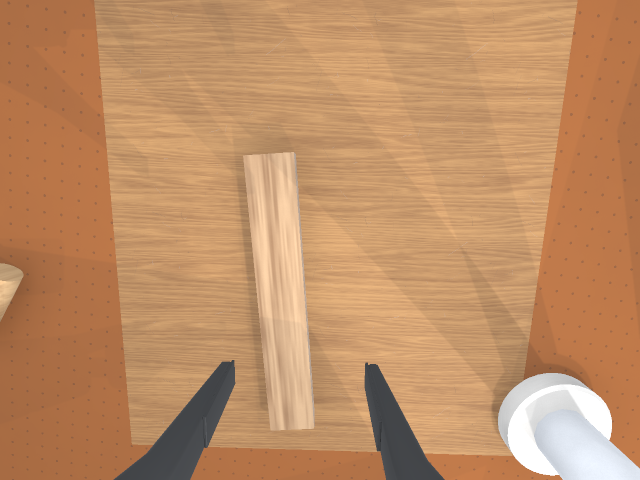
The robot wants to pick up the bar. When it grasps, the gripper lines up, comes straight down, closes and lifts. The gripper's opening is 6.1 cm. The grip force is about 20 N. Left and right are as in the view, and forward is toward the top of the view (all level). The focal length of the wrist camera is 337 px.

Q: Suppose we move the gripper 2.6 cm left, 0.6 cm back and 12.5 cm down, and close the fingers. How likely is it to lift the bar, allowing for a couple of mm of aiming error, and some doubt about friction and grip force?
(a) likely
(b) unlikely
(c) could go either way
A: a
